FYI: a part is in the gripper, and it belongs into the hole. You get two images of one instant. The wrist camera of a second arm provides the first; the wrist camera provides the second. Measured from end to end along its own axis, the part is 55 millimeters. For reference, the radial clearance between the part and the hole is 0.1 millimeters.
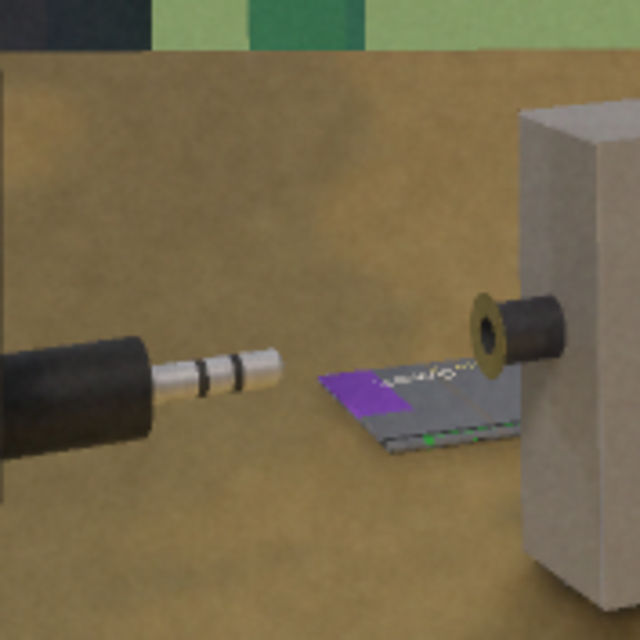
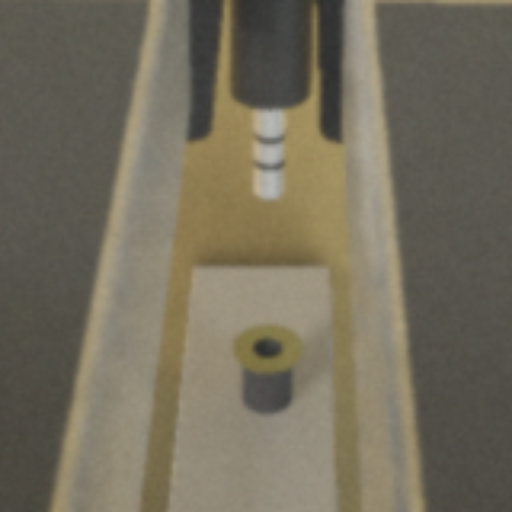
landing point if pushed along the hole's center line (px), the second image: [267, 348]
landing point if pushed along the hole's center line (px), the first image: [487, 336]
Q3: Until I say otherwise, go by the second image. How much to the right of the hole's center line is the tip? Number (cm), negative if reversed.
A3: 0.0
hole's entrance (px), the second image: [267, 348]
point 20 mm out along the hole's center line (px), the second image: [269, 209]
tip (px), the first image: [279, 366]
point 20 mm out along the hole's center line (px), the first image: [300, 363]
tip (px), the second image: [269, 193]
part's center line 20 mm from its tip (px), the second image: [271, 41]
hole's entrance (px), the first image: [487, 335]
